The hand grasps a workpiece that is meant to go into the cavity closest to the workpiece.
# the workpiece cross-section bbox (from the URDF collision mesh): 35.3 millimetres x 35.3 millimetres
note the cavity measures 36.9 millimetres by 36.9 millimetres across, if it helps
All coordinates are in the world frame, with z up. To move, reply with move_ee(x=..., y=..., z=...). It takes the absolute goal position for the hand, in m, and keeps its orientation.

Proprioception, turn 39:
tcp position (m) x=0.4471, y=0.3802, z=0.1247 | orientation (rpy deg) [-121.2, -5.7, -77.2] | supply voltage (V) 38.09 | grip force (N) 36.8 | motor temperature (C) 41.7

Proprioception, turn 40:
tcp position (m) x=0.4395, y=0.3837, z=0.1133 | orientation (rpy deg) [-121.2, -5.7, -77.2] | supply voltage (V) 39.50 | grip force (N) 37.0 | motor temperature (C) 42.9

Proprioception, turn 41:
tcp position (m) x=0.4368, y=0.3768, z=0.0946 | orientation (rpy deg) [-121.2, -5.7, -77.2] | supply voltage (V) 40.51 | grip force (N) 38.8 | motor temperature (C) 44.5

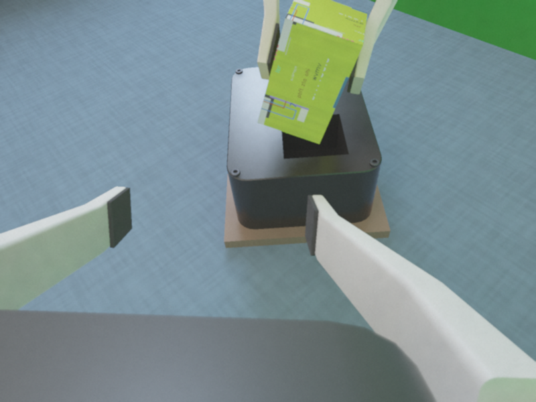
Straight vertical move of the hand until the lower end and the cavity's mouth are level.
move_ee(x=0.4368, y=0.3768, z=0.0792)

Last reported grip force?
38.8 N

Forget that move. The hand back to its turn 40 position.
move_ee(x=0.4395, y=0.3837, z=0.1133)
